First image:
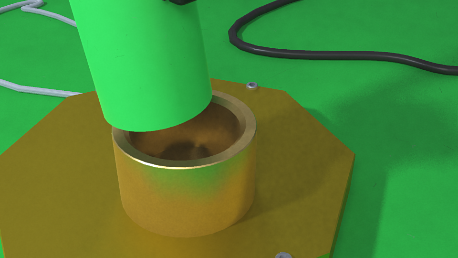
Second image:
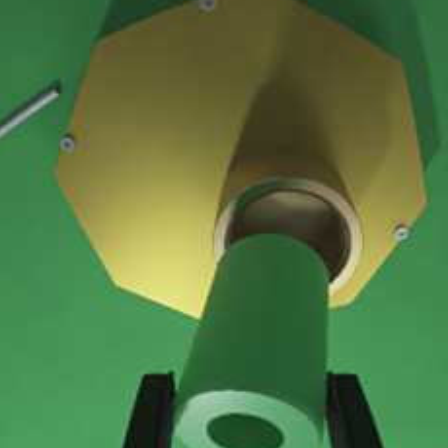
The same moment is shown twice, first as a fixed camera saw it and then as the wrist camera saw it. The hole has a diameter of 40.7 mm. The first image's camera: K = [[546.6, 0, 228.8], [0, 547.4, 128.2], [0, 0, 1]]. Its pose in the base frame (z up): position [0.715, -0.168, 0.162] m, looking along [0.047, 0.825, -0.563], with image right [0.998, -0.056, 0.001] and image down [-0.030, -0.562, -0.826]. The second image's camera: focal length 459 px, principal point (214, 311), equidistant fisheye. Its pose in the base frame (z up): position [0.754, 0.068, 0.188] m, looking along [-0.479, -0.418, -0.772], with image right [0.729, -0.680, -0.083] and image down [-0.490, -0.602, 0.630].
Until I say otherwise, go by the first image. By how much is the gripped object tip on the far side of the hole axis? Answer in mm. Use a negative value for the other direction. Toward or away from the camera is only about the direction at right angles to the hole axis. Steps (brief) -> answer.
The first image: leading end at (158, 100), hole at (184, 123)
The second image: leading end at (272, 282), hole at (288, 247)
Let g be the gap along the axis, d the offset away from the first image's camera, and s the offset to the right in the first image
s ≈ -9.0 mm
In the first image it looks 8.3 mm out along the axis: 0.83 g + 0.55 d + 0.01 s = 8.3
In the second image it looks 11.0 mm out along the axis: 0.52 g - 0.68 d - 0.51 s = 11.0
Solving: g = 10.9 mm, d = -1.1 mm
Answer: -1.1

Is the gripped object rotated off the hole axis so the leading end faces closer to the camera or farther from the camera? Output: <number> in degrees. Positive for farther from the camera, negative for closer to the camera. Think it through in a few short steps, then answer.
Leading end at (158, 100)
30 mm back along its center line: (139, 20)
If it were straight, that would be at (151, 20)
The difference has a component of 1.3 px farther from the camera
At about 1.24 px/mm, that's 1.3 / 1.24 = 1.0 mm
Its back end leans asin(1.0 / 30) = 2° that way, so its leading end points closer to the camera
Answer: -2
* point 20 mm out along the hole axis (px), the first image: (182, 74)
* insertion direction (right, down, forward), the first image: [0.00, 0.83, 0.56]
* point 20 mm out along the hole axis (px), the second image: (291, 281)
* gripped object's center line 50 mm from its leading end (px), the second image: (251, 403)
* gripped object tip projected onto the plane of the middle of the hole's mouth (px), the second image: (271, 264)
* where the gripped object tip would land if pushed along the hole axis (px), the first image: (160, 126)

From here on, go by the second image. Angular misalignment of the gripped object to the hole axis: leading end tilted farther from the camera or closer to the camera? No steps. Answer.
closer

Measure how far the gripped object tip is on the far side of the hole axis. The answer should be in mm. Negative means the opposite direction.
6.5
